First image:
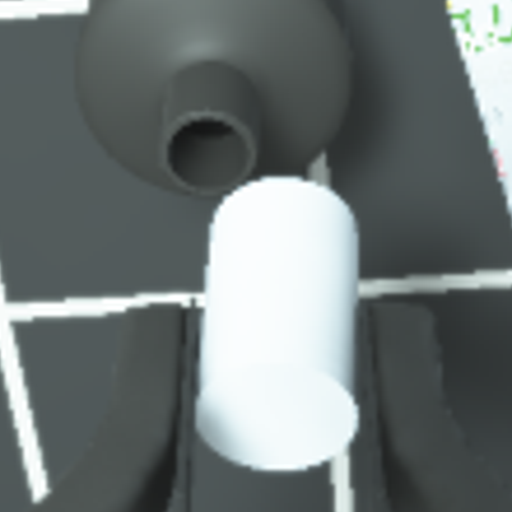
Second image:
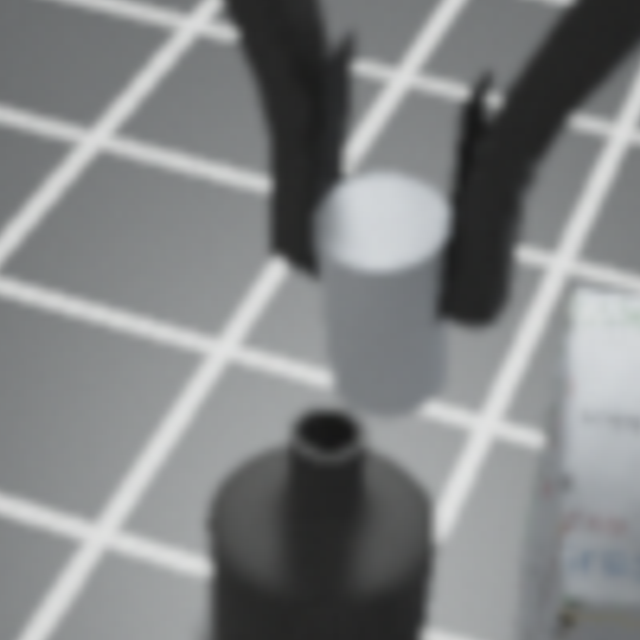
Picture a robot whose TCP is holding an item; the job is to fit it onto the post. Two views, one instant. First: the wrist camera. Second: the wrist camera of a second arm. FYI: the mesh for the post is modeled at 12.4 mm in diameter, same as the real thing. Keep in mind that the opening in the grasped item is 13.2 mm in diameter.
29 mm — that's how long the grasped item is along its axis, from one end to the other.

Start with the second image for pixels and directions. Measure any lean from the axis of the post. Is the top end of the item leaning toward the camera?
Yes
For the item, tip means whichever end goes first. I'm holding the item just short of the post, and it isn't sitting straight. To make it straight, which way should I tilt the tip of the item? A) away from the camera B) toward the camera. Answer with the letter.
B
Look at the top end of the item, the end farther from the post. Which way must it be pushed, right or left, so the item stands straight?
Right
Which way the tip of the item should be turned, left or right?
It should be turned to the left.
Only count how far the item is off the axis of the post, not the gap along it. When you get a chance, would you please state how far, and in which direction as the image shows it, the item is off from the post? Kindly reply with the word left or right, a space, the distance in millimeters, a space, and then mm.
right 8.4 mm
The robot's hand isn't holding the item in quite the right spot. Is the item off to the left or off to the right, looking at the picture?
It's off to the right.
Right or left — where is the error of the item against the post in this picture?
Right
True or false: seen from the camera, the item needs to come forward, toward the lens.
False
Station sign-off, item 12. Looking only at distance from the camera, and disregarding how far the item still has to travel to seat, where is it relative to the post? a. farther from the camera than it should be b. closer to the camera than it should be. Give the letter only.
b
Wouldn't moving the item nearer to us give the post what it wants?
No
